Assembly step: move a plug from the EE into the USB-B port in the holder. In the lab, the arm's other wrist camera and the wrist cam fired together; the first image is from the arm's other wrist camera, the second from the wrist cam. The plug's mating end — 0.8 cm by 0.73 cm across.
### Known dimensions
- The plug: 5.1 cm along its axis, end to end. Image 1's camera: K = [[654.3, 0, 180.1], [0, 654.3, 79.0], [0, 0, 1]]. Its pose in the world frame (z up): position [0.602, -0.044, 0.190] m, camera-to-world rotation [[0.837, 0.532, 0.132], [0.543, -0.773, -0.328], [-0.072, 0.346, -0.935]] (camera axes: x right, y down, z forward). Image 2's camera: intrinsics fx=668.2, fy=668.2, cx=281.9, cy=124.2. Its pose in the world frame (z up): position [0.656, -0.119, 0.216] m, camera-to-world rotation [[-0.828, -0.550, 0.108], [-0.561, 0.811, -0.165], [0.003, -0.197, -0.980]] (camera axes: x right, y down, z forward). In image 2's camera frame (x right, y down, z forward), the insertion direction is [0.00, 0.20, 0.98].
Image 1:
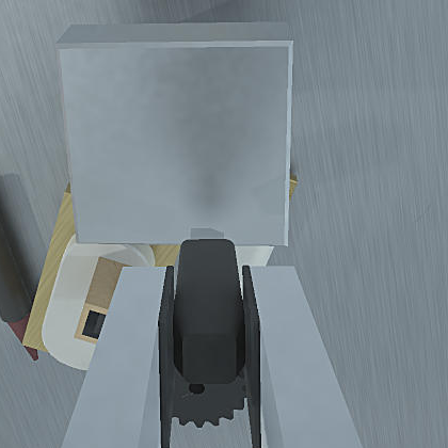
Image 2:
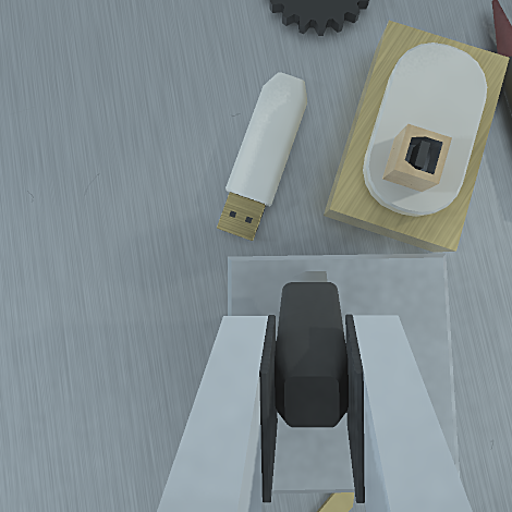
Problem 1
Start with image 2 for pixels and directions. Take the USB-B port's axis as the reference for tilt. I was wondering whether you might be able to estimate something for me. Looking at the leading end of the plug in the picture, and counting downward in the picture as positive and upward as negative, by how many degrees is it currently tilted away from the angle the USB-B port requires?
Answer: -16°
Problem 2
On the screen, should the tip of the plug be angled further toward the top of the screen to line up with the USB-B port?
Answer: No
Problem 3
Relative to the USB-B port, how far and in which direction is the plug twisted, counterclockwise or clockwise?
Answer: It's twisted 19° counterclockwise.
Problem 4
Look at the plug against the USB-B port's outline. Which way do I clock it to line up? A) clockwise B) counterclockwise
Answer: A
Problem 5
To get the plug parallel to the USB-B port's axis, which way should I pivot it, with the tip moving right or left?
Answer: Left
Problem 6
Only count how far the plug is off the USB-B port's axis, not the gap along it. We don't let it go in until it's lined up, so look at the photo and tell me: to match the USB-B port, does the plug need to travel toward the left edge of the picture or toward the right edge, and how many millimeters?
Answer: Toward the right edge, 28.1 mm
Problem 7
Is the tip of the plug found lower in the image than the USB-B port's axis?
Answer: Yes
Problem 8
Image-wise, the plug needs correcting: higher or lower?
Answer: Higher
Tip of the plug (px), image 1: [207, 245]
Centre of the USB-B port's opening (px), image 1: [99, 326]
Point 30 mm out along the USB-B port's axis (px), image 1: [73, 424]
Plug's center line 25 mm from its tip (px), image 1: [208, 289]
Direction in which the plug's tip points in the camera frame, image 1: [0.04, -0.08, 1.00]
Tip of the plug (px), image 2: [309, 288]
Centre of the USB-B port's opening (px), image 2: [423, 153]
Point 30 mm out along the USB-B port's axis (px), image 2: [455, 130]
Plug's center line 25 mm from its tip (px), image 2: [310, 332]
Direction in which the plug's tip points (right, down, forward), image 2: [0.04, -0.08, 1.00]
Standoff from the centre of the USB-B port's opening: 0.0088 m
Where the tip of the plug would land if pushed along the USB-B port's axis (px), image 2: [308, 287]
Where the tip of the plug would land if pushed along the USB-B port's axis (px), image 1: [208, 223]
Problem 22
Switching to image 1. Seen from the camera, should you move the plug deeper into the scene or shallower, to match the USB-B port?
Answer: Deeper
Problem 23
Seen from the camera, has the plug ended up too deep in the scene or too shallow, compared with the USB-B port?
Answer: Too shallow
